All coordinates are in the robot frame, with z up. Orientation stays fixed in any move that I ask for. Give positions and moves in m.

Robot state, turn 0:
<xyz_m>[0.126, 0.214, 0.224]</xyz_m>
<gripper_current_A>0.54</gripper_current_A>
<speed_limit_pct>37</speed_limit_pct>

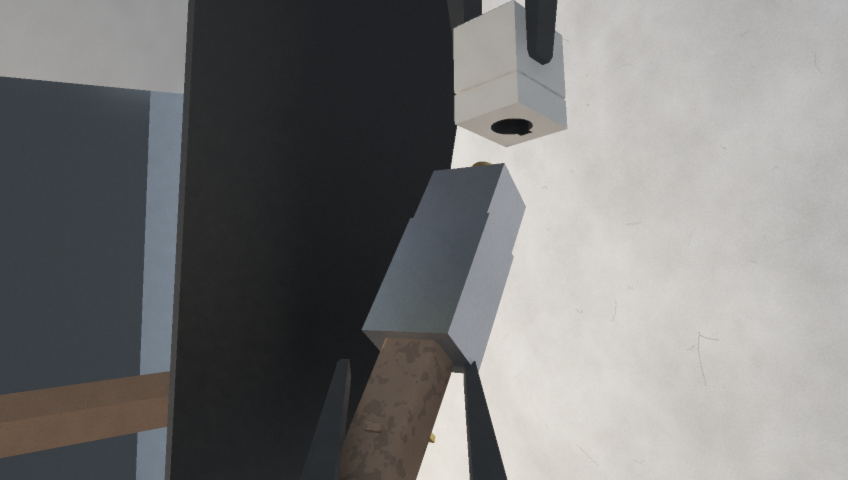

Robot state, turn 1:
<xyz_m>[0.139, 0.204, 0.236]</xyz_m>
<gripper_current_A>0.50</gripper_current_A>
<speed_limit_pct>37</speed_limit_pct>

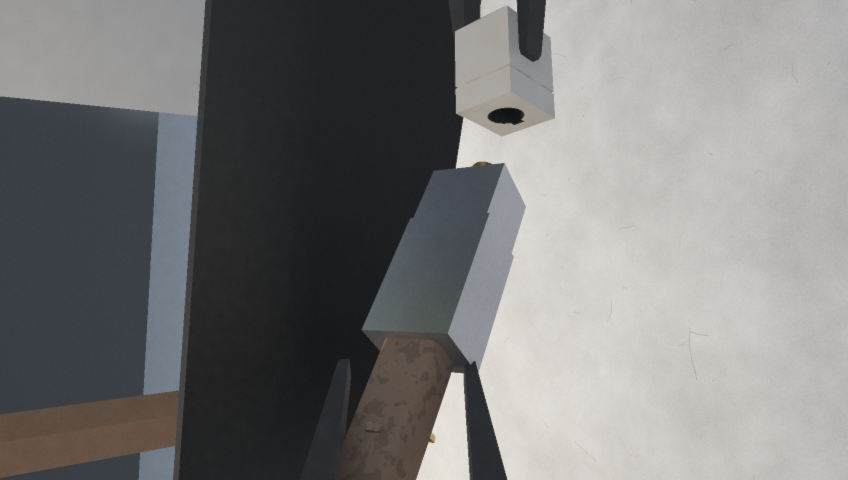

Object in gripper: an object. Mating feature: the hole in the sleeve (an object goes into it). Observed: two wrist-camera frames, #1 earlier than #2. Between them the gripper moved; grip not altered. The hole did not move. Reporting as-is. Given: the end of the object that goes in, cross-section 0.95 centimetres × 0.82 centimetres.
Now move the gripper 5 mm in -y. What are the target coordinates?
[0.139, 0.199, 0.236]

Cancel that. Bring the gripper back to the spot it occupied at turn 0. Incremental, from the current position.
[-0.013, 0.010, -0.012]

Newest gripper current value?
0.50 A
